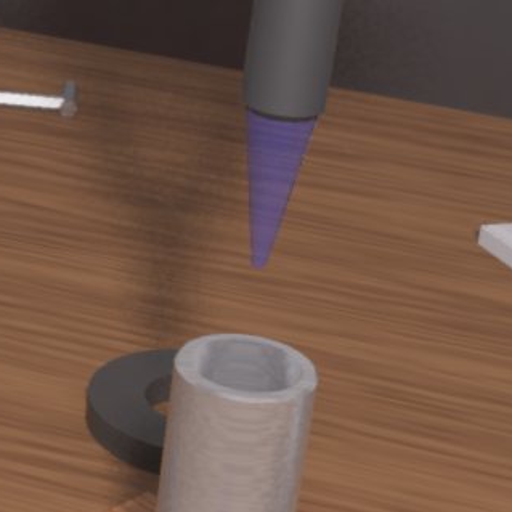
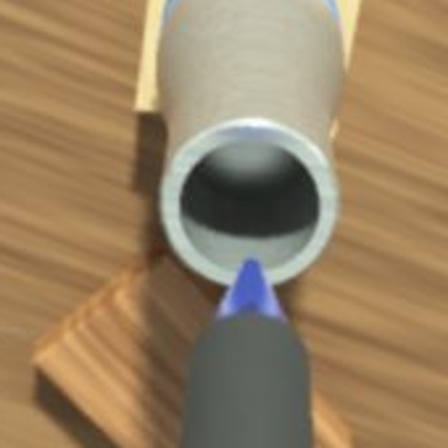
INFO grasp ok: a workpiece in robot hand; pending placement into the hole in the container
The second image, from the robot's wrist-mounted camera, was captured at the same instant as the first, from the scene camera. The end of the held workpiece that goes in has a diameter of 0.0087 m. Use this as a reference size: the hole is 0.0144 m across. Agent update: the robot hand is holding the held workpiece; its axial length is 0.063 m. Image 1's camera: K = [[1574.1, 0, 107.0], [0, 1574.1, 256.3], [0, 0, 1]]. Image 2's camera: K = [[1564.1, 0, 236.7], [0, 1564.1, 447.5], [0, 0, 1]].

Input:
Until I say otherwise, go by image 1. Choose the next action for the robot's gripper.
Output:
It's lined up and straight, so push it straight in.
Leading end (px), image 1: (258, 265)
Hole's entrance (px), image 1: (246, 364)
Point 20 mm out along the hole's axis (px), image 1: (267, 219)
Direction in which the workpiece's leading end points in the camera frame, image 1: [-0.10, 0.91, 0.40]
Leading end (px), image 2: (250, 266)
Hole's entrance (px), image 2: (249, 208)
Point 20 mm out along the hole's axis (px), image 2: (249, 287)
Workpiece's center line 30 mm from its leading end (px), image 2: (247, 418)
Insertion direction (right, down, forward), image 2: [0.01, -0.49, 0.87]
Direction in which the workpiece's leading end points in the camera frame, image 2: [0.02, -0.49, 0.87]
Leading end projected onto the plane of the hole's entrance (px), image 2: (251, 214)
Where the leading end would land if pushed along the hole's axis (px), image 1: (244, 362)
